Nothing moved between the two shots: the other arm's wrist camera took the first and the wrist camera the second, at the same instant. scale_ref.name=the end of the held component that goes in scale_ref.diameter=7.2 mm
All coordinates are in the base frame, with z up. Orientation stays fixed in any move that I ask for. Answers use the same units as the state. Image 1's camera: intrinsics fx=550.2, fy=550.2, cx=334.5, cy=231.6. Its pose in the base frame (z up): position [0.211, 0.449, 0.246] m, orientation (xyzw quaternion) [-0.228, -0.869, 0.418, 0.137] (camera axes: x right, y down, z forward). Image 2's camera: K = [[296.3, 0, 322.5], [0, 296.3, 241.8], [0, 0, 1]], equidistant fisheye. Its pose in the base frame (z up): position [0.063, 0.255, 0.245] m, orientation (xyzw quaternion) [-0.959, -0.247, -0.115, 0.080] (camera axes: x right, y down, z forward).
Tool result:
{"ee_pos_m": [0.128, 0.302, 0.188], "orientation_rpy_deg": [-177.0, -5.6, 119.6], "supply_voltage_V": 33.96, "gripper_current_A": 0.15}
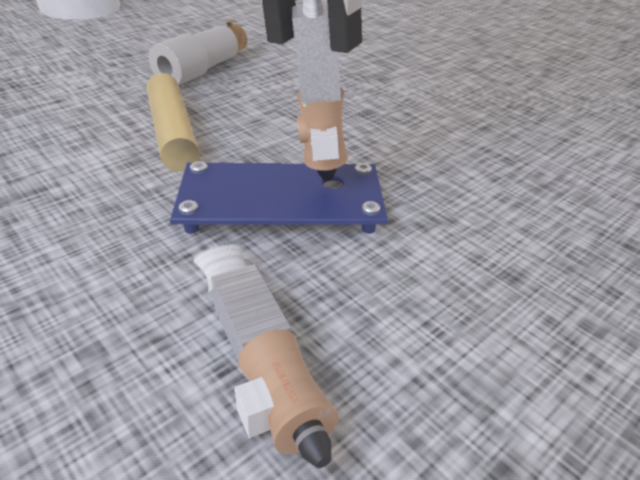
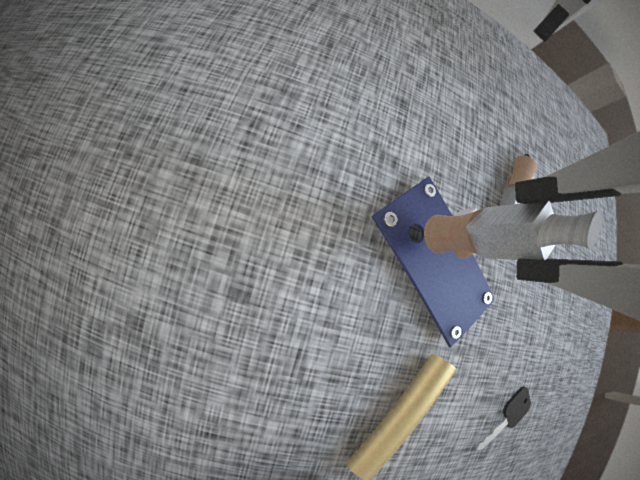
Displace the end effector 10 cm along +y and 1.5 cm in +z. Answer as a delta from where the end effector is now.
[0.000, 0.100, 0.015]
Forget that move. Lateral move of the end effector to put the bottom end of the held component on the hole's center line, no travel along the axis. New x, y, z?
[0.125, 0.301, 0.188]
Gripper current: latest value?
0.15 A
